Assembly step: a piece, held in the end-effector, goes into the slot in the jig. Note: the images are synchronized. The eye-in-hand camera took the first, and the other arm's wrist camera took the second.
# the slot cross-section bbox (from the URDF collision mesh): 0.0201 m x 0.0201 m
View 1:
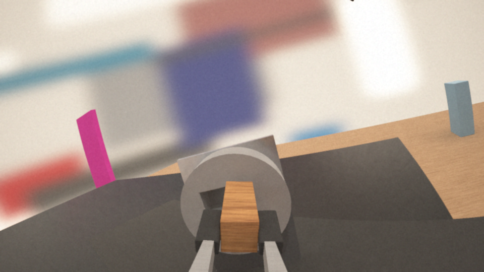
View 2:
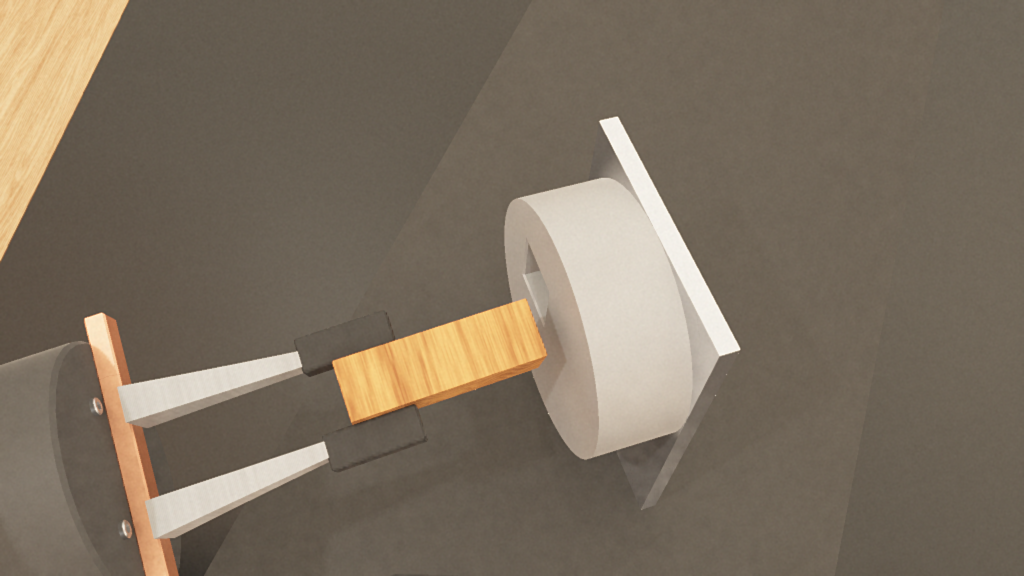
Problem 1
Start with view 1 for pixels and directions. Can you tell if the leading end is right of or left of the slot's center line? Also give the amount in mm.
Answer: 14.6 mm right
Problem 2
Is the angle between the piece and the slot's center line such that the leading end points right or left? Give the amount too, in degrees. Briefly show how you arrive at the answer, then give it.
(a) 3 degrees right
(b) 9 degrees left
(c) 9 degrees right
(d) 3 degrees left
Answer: Leading end at [239, 193]
50 mm back along its center line: [239, 229]
If it were straight, that would be at [234, 227]
The difference has a component of 5.2 px right
At about 1.98 px/mm, that's 5.2 / 1.98 = 2.6 mm
Its rear end leans asin(2.6 / 50) = 3° that way, so its leading end points left
So: d
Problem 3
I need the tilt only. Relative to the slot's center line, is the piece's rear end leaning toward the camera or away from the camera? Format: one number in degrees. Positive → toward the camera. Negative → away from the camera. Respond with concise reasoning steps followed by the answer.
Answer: Leading end at [239, 193]
50 mm back along its center line: [239, 229]
If it were straight, that would be at [234, 227]
The difference has a component of 0.8 px away from the camera
At about 1.7 px/mm, that's 0.8 / 1.7 = 0.5 mm
Its rear end leans asin(0.5 / 50) = 1° that way, so its leading end points toward the camera
So: -1
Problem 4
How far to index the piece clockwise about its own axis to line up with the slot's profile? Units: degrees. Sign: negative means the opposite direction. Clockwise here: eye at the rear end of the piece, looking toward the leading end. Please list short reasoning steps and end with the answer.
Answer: Across its leading end, its midline runs from [226, 193] to [251, 193]
Matched to the slot, that would run from [226, 196] to [251, 190]
So it's rolled about 16° clockwise
So: -16
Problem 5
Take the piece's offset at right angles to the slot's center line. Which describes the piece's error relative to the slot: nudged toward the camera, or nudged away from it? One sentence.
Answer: It's nudged toward the camera.
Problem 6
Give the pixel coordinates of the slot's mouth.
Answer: [215, 202]
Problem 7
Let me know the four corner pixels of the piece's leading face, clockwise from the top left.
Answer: [226, 181], [252, 181], [251, 205], [226, 204]
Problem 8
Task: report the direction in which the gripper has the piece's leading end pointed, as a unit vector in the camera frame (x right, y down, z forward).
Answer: [0.00, -0.14, 0.99]
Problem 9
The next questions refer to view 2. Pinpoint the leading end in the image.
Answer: [532, 333]
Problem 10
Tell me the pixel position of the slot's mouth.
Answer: [535, 283]
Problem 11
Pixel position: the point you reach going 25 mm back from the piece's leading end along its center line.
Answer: [453, 360]
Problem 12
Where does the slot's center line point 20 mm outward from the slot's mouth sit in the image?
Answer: [475, 298]
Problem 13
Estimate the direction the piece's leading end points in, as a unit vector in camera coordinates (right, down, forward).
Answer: [0.93, -0.30, 0.20]
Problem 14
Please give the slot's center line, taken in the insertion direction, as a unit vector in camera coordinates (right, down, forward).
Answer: [0.95, -0.25, 0.21]
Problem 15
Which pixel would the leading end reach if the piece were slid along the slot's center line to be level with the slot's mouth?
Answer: [559, 326]
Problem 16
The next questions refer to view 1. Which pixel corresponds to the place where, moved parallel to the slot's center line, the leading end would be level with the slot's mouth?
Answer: [239, 189]
